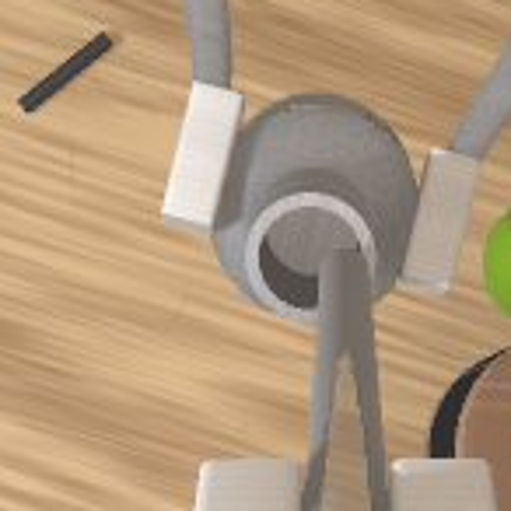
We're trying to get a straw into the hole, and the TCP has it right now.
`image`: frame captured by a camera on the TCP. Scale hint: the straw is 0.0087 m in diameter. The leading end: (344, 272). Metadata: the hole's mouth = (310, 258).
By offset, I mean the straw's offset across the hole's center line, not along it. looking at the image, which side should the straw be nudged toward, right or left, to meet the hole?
left
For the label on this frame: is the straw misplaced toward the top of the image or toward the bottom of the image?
Bottom
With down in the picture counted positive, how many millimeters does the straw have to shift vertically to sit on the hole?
-2 mm
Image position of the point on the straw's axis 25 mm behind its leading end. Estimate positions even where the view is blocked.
(345, 304)
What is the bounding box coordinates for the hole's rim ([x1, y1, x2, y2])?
[258, 206, 362, 309]
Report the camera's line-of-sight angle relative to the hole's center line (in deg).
11.1
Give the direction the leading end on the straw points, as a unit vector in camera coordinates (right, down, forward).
[-0.03, -0.35, 0.94]
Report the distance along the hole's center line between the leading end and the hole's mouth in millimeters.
Can't tell exactly when looking along the axis: roughly 0 to 22 mm. A look from the side would settle it.
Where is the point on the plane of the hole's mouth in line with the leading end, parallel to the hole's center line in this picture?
(344, 270)
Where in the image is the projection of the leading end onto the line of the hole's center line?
(310, 261)
